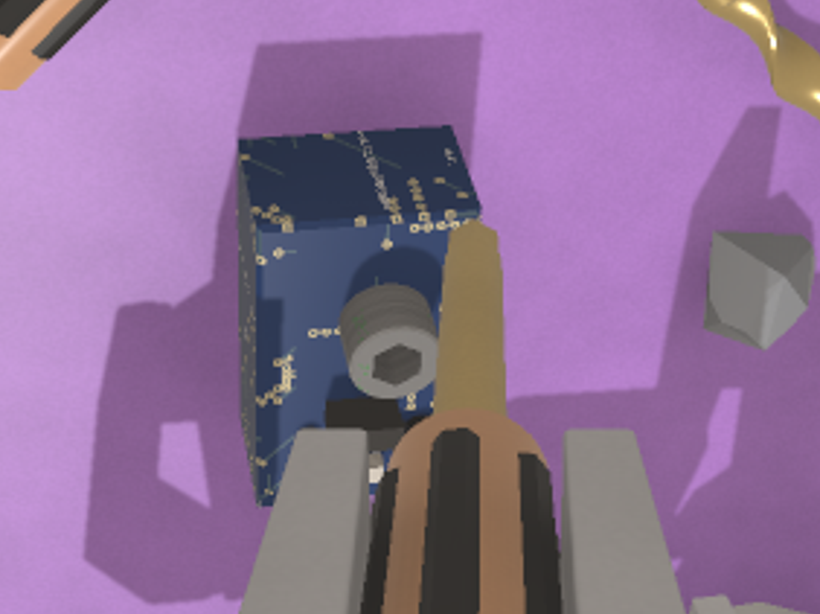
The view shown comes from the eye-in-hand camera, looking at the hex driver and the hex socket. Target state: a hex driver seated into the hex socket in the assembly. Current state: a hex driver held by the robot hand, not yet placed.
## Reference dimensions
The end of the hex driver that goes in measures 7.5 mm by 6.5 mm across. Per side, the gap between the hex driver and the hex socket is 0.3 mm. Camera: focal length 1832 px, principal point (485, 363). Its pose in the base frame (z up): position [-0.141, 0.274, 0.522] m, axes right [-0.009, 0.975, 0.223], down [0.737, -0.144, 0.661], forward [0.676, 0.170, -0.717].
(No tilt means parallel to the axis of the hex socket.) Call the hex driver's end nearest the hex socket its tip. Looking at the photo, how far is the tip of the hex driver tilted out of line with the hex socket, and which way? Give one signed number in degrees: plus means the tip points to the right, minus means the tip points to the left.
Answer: 7°

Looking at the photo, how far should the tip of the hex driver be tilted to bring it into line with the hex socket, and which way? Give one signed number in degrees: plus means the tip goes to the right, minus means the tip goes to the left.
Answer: -7°

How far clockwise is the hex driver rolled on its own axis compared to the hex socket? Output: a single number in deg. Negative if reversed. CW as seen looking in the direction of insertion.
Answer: -2

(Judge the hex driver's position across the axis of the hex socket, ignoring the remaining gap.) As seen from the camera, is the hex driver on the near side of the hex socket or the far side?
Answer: near

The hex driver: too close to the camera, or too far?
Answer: Too close

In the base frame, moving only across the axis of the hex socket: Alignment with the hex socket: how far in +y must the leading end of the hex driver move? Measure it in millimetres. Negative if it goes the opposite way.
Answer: -10

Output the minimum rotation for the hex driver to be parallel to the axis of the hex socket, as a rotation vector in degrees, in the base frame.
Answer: [-12, 24, 0]

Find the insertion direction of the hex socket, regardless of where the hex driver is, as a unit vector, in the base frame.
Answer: [0.00, 0.00, -1.00]

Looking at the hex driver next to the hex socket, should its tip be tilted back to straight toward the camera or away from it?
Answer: Its tip should be tilted back toward the camera.

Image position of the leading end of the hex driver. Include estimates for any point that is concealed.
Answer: (473, 244)

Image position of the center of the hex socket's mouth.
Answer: (397, 365)

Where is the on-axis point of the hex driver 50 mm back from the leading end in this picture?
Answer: (470, 366)

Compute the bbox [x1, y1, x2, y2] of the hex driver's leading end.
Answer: [452, 222, 494, 266]

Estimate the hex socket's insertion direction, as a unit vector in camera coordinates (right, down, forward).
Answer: [-0.22, -0.66, 0.72]

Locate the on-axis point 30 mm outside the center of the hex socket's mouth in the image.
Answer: (440, 515)

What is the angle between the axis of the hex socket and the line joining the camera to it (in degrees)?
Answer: 43°

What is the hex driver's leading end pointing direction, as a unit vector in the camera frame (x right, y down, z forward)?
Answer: [0.00, -0.32, 0.95]

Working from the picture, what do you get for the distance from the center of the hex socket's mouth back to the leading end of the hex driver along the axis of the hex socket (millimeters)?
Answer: 4 mm

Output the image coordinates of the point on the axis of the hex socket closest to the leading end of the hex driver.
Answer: (402, 384)

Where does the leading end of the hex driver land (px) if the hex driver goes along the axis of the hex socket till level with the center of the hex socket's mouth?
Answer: (466, 225)
